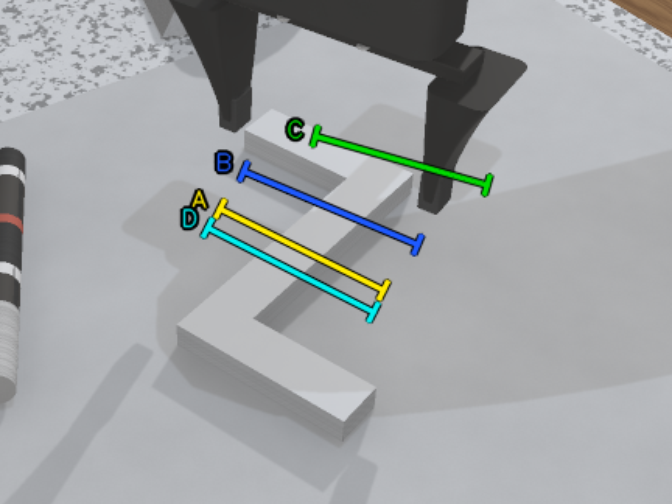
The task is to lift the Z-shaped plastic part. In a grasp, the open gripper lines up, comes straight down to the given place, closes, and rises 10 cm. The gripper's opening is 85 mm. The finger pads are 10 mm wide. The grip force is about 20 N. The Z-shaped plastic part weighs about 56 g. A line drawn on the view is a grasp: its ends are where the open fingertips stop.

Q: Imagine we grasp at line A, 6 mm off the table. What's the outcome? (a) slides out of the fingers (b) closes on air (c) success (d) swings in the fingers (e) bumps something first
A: c
